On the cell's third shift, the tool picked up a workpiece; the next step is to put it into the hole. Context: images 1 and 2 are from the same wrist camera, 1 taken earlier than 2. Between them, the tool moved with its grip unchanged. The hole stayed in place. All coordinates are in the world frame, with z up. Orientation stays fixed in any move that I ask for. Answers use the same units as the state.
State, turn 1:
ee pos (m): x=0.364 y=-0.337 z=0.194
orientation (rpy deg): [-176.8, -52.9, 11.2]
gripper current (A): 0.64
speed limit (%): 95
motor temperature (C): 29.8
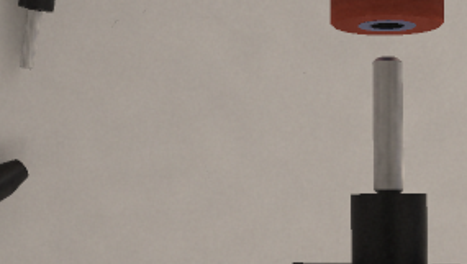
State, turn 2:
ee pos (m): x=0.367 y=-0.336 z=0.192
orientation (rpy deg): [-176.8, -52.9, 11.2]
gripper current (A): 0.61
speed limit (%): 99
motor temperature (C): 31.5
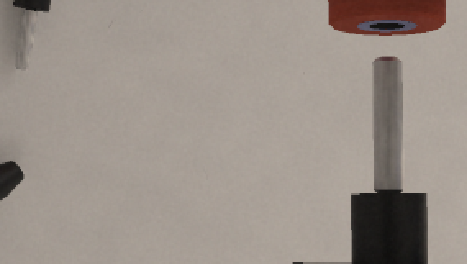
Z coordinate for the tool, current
0.192
